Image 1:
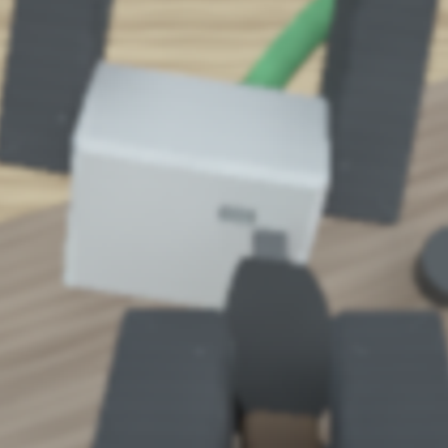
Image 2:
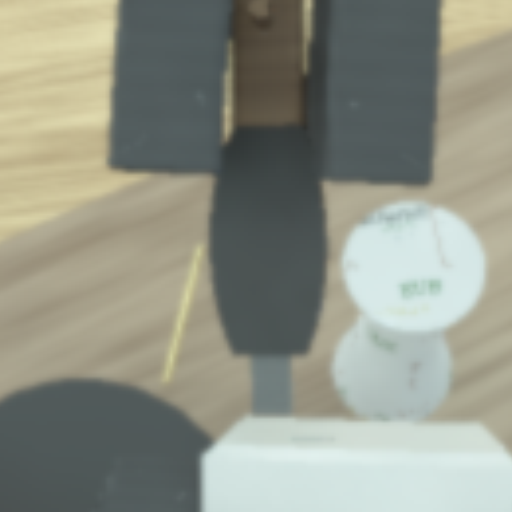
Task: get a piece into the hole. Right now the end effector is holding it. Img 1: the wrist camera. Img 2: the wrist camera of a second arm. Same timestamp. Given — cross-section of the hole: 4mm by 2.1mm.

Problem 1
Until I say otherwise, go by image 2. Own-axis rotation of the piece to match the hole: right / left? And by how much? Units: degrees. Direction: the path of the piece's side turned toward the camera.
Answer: Hard to tell from this view: probably between 23° left and 15° right. I'd look again from closer, or from another side.
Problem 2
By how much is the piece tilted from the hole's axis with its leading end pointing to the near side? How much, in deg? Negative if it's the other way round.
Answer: 0
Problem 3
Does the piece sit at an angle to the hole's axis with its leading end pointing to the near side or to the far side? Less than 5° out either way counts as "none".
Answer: none
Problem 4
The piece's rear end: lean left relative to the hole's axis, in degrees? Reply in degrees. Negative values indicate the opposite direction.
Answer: 3
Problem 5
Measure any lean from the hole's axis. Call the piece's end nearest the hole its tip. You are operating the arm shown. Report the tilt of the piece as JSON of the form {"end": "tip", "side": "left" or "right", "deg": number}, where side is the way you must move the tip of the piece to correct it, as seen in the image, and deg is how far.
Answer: {"end": "tip", "side": "left", "deg": 3}
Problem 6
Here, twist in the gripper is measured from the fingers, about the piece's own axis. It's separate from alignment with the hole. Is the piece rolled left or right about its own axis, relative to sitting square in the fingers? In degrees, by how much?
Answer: Unclear from this view: somewhere between 31° left and 7° right. A closer look or another angle would help.
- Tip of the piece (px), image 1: [269, 235]
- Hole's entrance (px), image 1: [237, 215]
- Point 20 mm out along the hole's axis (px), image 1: [227, 356]
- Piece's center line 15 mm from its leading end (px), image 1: [274, 341]
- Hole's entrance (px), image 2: [311, 439]
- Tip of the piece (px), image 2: [272, 414]
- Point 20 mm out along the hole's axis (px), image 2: [318, 213]
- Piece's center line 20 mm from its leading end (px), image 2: [269, 189]
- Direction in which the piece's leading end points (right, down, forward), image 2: [0.02, 1.00, -0.07]
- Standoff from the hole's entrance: 2.0 mm
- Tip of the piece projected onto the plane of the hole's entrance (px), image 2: [272, 437]
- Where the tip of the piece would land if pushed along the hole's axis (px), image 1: [269, 222]
